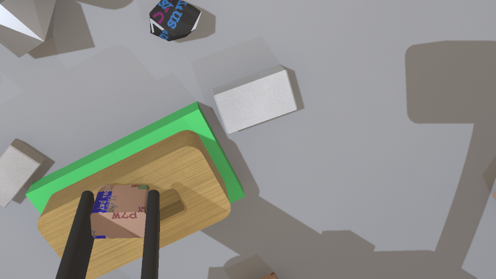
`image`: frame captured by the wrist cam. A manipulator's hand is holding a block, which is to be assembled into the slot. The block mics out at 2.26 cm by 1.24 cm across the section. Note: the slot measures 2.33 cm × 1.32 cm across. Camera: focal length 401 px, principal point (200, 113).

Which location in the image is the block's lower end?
(124, 196)
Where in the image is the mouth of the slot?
(157, 210)
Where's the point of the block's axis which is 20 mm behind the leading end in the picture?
(119, 222)
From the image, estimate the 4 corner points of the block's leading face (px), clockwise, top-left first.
(99, 184), (149, 184), (149, 207), (100, 208)
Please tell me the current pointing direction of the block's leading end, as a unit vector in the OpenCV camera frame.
[-0.07, -0.34, 0.94]
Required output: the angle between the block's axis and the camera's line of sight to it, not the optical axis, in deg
32°
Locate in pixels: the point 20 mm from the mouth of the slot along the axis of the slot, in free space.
(156, 237)
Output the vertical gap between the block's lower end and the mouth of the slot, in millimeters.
2.5 mm
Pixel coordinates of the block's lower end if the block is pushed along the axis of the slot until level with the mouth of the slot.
(125, 193)
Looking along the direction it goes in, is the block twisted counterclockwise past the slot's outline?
No.
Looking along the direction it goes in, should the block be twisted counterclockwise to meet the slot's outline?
Yes.
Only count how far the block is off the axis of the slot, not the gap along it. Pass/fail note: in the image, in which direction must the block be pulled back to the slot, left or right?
Right
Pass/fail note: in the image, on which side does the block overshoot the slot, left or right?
Left
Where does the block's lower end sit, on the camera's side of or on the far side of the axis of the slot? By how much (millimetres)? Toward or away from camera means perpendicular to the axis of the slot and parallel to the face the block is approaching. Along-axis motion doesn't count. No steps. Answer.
camera's side, 7.6 mm
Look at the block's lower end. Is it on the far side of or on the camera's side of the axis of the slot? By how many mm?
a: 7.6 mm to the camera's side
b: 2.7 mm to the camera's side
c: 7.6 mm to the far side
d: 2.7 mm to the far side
a
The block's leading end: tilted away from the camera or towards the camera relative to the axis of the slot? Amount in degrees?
0°
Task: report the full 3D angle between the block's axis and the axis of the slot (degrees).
1°
